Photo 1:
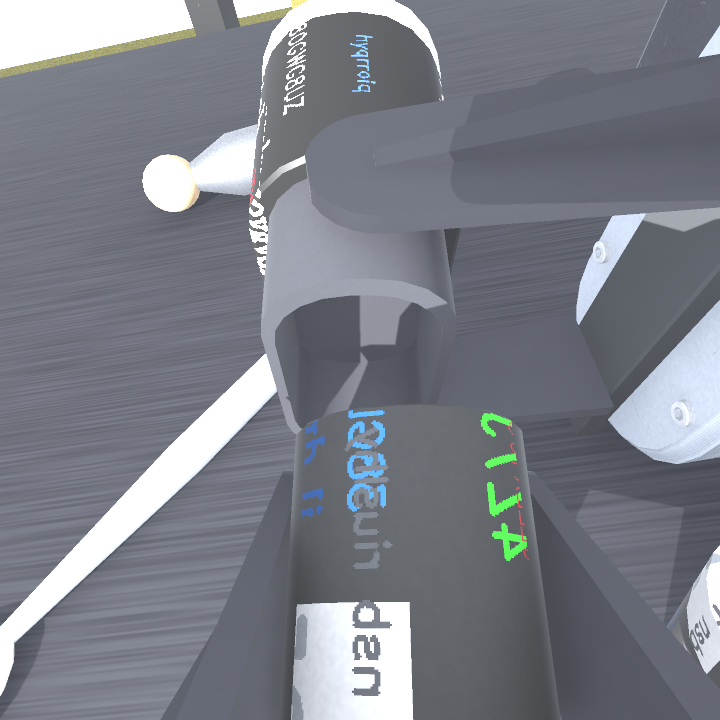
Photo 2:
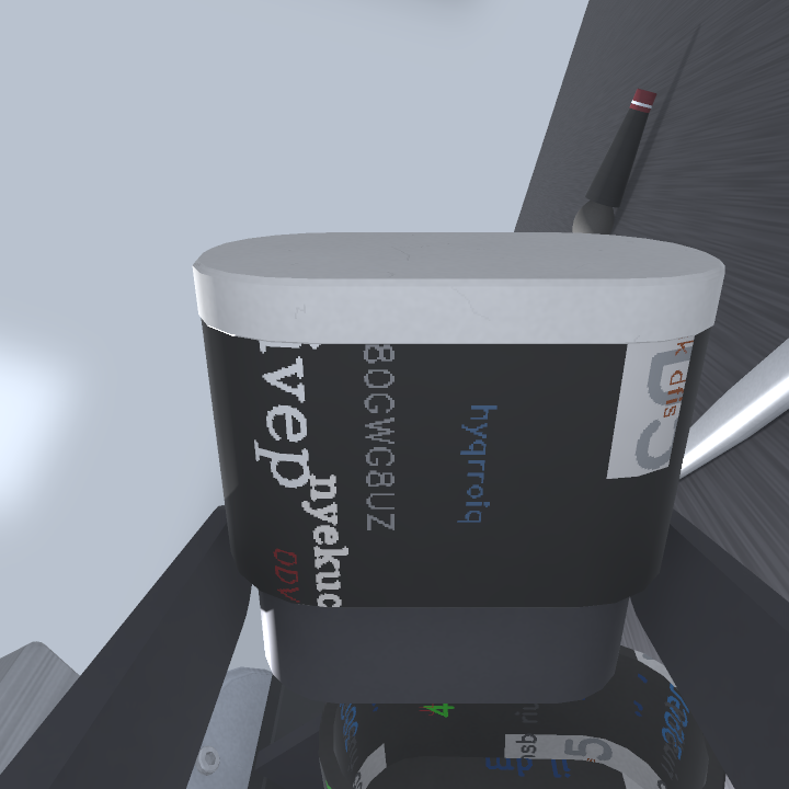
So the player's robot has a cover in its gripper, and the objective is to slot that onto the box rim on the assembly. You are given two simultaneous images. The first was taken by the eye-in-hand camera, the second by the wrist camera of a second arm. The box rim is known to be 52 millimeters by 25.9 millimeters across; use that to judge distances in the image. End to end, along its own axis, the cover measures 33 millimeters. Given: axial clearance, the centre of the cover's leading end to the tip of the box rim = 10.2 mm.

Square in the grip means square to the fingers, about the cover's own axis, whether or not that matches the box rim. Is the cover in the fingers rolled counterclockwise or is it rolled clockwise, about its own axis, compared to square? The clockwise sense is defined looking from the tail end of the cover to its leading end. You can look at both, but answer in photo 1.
Counterclockwise
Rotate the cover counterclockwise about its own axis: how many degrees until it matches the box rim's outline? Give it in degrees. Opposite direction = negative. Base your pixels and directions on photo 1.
-4
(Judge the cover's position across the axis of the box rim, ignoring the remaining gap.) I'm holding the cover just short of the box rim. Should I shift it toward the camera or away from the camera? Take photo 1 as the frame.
I should shift it toward the camera.
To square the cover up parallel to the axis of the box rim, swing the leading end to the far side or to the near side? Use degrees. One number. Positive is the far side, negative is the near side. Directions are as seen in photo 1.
4
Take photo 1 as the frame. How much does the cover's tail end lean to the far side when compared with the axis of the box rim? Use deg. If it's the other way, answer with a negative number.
4
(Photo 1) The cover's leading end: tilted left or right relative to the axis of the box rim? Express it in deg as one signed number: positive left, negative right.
-2
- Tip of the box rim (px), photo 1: [359, 384]
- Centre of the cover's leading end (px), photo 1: [407, 469]
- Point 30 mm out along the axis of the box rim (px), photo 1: [365, 592]
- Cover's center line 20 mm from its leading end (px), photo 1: [411, 603]
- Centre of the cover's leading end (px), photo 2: [512, 721]
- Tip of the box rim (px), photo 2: [439, 630]
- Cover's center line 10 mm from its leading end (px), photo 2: [511, 765]
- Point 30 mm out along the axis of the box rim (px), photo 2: [434, 765]
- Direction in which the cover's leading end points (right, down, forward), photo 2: [-0.06, -0.91, -0.41]
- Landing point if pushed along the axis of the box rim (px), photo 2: [517, 669]
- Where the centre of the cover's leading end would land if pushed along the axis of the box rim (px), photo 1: [402, 411]
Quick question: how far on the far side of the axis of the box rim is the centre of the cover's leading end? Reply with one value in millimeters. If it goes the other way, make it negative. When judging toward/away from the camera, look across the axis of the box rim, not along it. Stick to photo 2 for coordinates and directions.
-5.4
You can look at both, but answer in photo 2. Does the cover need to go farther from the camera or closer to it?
Farther from the camera, by 5.4 mm.
